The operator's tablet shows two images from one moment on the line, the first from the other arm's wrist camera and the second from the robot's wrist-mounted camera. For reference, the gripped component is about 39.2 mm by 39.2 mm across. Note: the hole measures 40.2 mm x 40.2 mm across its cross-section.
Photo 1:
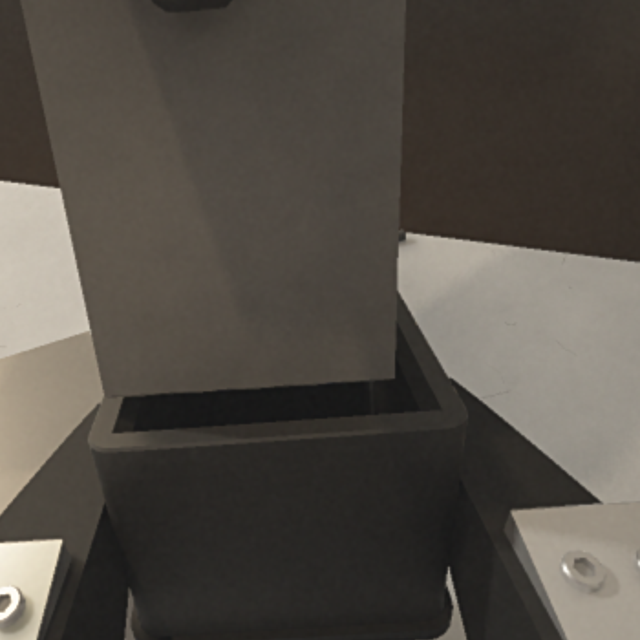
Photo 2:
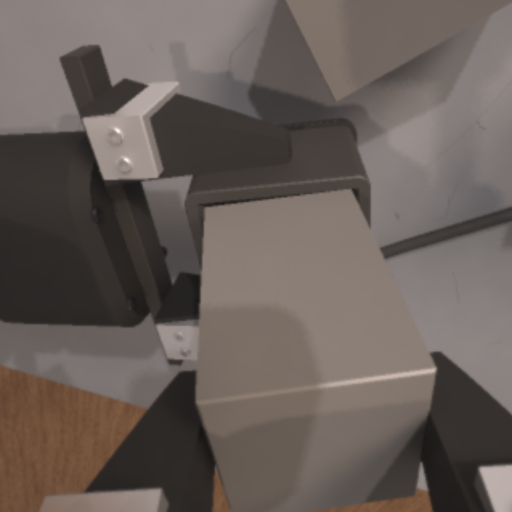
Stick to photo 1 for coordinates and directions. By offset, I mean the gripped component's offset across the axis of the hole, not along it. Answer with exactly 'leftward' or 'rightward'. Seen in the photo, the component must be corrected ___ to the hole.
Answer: rightward

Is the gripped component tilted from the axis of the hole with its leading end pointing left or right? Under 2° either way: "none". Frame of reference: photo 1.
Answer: none

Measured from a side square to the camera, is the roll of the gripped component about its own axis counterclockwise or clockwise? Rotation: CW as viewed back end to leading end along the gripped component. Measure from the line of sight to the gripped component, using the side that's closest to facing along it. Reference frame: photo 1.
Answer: Clockwise

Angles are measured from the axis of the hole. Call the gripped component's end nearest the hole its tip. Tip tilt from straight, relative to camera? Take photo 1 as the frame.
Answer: 5° toward the camera.

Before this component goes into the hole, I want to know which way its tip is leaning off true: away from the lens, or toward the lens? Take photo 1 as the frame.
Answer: Toward the lens
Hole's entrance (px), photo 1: [268, 339]
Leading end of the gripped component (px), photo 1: [249, 330]
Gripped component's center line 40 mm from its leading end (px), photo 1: [226, 68]
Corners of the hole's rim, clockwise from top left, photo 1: [165, 297], [365, 281], [422, 402], [129, 423]
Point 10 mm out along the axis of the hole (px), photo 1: [264, 285]
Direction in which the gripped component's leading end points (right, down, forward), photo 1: [0.08, 0.91, 0.40]
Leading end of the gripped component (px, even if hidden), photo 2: [284, 258]
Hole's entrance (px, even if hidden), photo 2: [284, 264]
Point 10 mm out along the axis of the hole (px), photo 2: [285, 284]
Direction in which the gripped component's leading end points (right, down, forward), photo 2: [-0.10, -0.64, 0.76]
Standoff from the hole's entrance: 2 mm
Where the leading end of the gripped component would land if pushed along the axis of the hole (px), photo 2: [284, 255]
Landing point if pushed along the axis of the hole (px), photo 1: [250, 340]
